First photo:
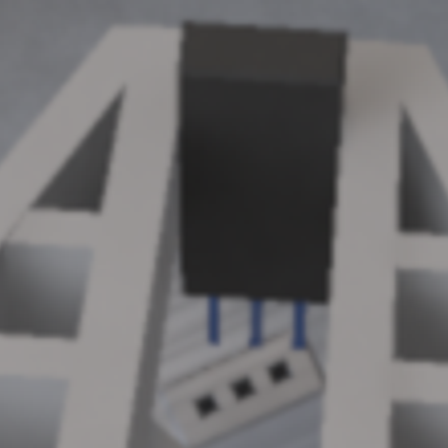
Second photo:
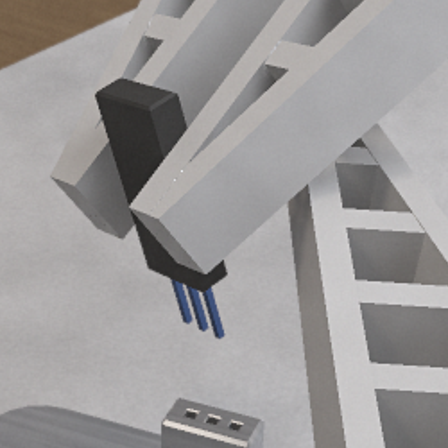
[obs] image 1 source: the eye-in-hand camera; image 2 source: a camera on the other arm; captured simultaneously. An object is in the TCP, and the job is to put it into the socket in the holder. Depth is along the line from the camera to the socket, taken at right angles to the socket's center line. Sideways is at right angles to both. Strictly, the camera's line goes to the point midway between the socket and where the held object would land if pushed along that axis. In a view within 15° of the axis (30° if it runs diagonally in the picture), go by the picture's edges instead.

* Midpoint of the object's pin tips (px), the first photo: (256, 342)
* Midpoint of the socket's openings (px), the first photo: (242, 388)
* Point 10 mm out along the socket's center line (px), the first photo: (218, 334)
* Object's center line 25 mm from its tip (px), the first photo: (262, 91)
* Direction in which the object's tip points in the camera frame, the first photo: [-0.02, 0.52, 0.86]
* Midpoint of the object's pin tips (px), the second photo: (203, 328)
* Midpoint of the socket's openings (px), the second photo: (212, 419)
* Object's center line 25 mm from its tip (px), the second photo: (144, 124)
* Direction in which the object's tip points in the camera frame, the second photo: [0.27, 0.84, 0.47]
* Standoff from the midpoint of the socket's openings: 0.0102 m
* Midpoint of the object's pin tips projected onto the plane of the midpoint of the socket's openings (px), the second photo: (202, 407)
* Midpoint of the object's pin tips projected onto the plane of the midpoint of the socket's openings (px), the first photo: (279, 397)

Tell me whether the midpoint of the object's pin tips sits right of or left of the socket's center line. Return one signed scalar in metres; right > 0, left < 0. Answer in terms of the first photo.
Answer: 0.0019

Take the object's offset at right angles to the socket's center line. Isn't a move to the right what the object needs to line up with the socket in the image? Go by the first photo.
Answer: No

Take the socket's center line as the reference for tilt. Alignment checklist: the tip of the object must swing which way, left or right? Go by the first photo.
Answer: right

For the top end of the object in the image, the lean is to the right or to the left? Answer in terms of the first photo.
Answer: right

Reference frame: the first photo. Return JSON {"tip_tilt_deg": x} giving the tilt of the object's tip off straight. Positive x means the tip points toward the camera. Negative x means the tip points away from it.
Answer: {"tip_tilt_deg": 8}

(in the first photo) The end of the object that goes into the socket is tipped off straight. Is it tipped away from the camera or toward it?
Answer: toward

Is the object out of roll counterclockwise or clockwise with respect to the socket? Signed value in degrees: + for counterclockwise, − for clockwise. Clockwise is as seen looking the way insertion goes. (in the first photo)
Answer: -26

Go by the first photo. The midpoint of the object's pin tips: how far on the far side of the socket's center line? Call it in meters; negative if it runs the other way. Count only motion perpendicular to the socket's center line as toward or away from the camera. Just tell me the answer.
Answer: -0.0016

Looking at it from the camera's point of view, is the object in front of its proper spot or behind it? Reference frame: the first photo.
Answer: front
